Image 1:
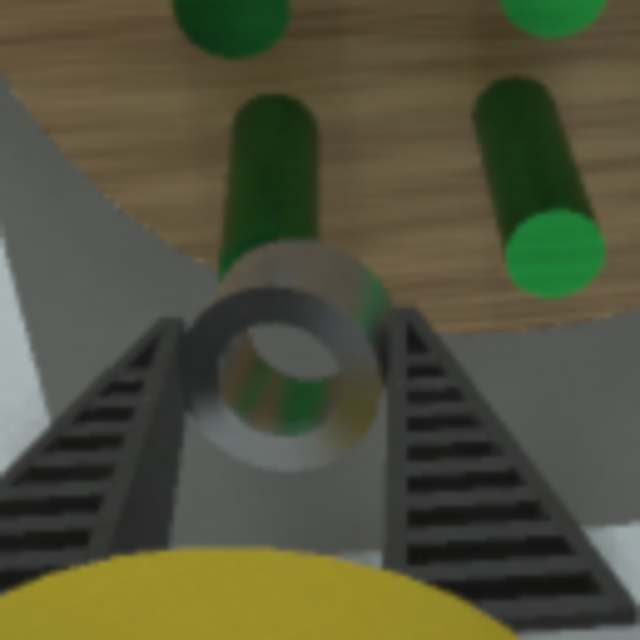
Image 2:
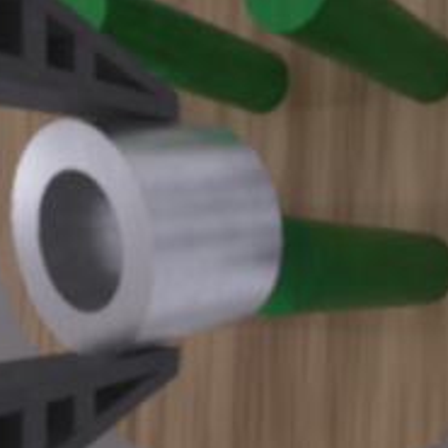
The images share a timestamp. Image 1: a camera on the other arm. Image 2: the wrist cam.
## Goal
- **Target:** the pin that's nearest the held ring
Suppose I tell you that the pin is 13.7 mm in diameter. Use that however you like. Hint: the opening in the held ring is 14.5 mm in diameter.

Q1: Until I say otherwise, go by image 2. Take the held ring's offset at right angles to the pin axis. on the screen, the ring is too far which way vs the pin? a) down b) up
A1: b
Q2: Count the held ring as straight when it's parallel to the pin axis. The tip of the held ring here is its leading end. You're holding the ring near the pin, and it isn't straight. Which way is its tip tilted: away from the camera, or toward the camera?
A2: toward
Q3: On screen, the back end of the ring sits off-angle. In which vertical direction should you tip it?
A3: Up
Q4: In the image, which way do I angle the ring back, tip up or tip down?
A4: Tip down
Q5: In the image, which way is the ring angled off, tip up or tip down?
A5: Tip up
